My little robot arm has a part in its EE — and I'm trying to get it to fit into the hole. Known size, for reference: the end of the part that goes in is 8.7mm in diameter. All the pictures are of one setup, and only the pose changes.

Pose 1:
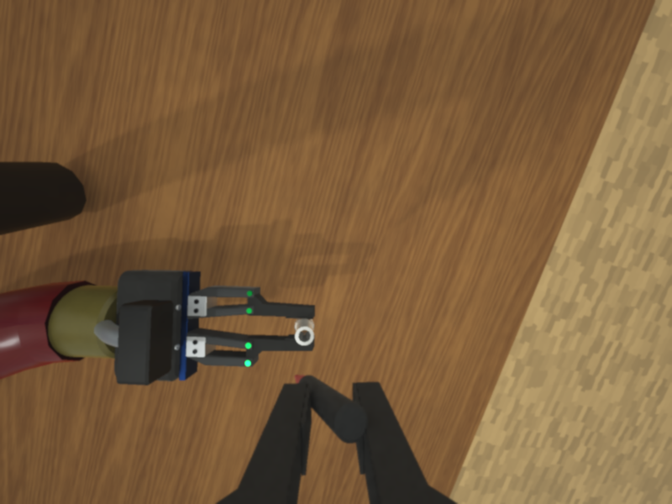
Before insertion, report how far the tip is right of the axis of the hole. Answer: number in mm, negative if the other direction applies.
-5.0

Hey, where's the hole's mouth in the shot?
(304, 336)

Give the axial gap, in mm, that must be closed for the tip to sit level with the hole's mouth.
Unclear at this size: probably 50 to 74 mm. A closer look would help.

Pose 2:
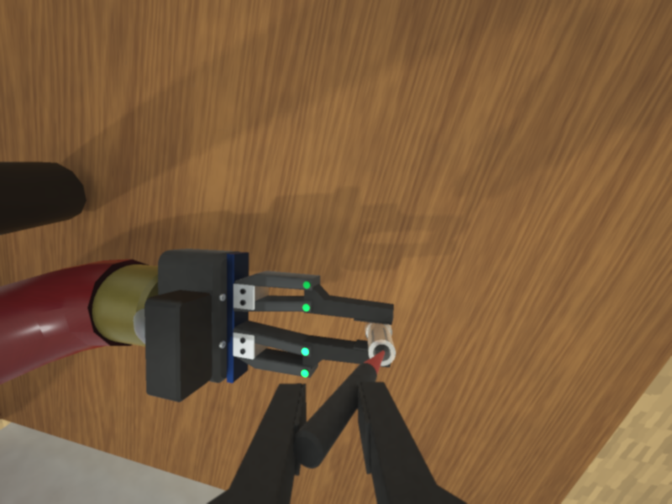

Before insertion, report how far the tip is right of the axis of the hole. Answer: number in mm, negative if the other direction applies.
0.7

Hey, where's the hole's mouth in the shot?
(381, 352)

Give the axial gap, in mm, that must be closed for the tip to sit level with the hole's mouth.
2.5 mm

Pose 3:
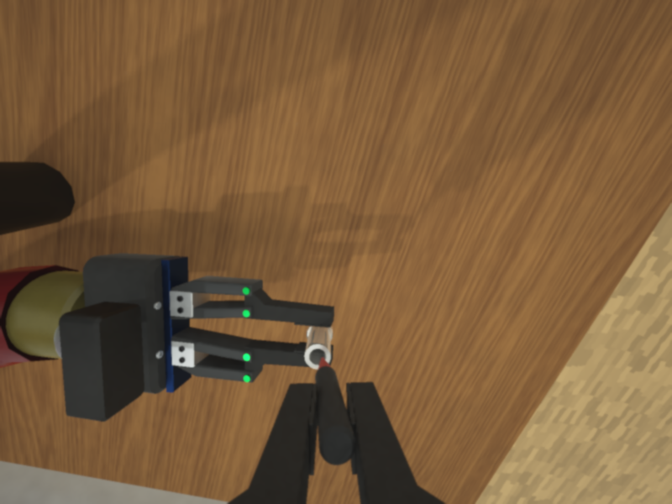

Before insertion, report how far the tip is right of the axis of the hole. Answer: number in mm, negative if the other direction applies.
2.9

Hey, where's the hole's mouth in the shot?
(317, 356)

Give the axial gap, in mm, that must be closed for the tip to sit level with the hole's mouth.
2.5 mm

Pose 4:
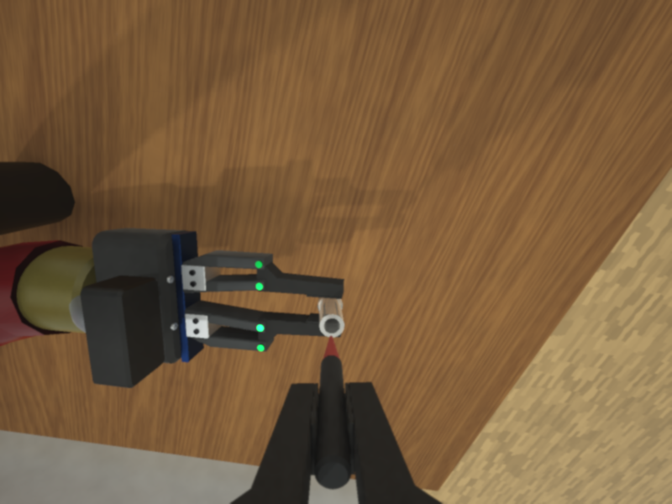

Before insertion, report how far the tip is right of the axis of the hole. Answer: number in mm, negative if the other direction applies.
-1.1

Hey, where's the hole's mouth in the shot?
(332, 325)

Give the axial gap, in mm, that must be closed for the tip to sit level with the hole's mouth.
10.7 mm
